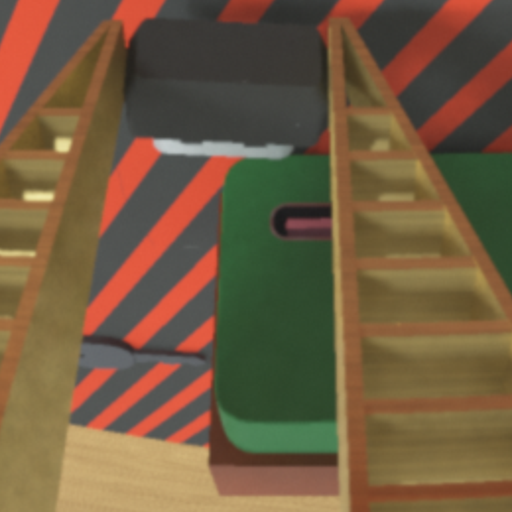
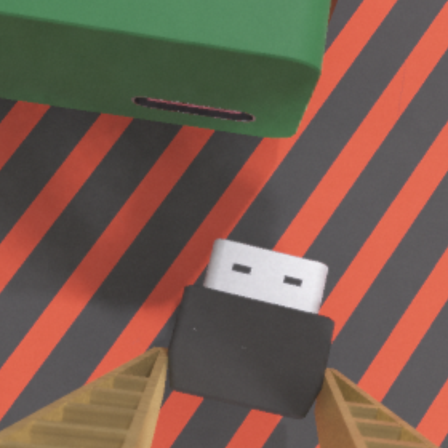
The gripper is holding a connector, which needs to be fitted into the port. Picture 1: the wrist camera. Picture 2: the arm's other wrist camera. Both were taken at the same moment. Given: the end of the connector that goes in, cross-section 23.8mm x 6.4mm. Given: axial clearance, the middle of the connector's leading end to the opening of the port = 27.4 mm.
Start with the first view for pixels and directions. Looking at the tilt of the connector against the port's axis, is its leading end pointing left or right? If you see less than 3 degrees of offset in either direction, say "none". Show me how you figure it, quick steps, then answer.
Leading end at [223, 139]
30 mm back along its center line: [228, 53]
If it were straight, that would be at [208, 26]
The difference has a component of 20.0 px right
At about 6.88 px/mm, that's 20.0 / 6.88 = 2.9 mm
Its tail end leans asin(2.9 / 30) = 6° that way, so its leading end points left
So: left
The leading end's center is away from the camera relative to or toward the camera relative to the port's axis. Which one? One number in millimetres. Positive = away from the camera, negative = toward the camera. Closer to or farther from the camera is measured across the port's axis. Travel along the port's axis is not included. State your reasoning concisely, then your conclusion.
The first view: leading end at [223, 139], port at [336, 221]
The second view: leading end at [271, 254], port at [193, 109]
Let g be the gap along the axis, d the offset away from the first view's camera, and s the offset to the right in the first view
s ≈ -19.8 mm
In the first view it looks 13.0 mm out along the axis: 0.48 g + 0.87 d + 0.09 s = 13.0
In the second view it looks 26.5 mm out along the axis: 0.97 g + 0.25 d + 0.03 s = 26.5
Solving: g = 27.5 mm, d = 1.8 mm
So: 1.8
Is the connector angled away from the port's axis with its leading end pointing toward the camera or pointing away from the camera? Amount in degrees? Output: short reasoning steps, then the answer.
Leading end at [223, 139]
30 mm back along its center line: [228, 53]
If it were straight, that would be at [208, 26]
The difference has a component of 25.6 px toward the camera
At about 5.37 px/mm, that's 25.6 / 5.37 = 4.8 mm
Its tail end leans asin(4.8 / 30) = 9° that way, so its leading end points away from the camera
So: away, 9 degrees
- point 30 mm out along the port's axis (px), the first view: [340, 135]
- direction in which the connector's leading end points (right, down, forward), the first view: [-0.09, 0.48, 0.87]
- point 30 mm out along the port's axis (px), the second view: [172, 253]
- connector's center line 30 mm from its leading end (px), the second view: [237, 400]
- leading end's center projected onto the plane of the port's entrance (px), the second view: [288, 125]
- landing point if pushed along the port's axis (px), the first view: [233, 216]
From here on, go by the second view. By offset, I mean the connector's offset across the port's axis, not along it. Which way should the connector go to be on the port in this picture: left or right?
left
